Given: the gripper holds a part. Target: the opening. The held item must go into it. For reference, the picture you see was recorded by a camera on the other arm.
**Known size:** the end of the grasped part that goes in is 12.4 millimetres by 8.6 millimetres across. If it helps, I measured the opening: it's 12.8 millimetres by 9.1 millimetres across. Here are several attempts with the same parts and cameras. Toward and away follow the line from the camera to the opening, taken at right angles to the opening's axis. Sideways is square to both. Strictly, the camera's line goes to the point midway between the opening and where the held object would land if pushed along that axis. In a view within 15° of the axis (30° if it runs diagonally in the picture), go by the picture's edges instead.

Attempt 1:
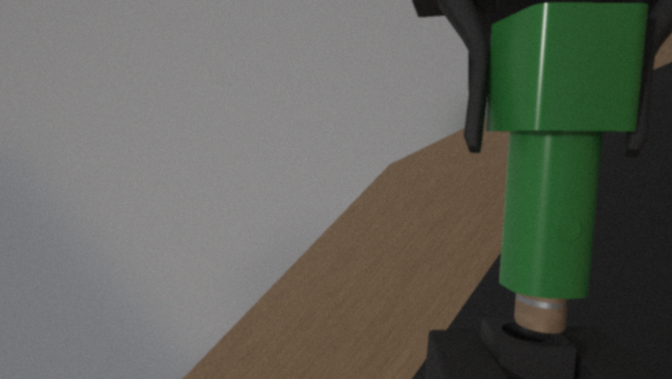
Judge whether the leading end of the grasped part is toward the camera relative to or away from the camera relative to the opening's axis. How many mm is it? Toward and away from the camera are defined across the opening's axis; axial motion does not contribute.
Toward, 0.2 mm

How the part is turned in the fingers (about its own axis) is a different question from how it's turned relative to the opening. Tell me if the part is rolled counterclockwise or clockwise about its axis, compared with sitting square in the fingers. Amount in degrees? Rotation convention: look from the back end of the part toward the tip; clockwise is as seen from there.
Counterclockwise, 26.5 degrees
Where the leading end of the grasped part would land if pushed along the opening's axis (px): [538, 333]
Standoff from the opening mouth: 1.9 mm

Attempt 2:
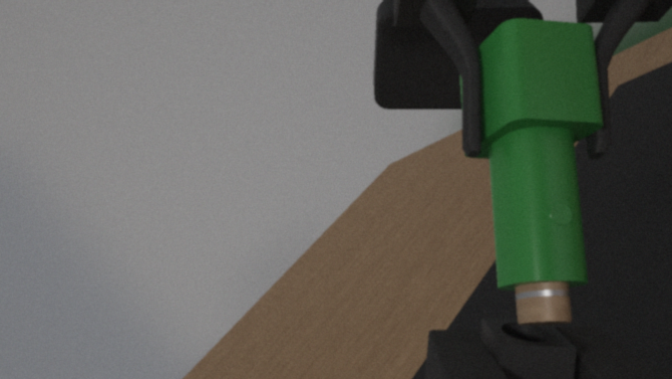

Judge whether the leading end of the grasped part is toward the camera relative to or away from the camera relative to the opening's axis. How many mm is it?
Toward, 0.2 mm

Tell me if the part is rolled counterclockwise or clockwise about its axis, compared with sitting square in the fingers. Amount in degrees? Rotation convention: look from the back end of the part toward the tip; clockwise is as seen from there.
Counterclockwise, 15.4 degrees
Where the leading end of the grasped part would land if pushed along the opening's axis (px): [543, 334]
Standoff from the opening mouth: 2.3 mm
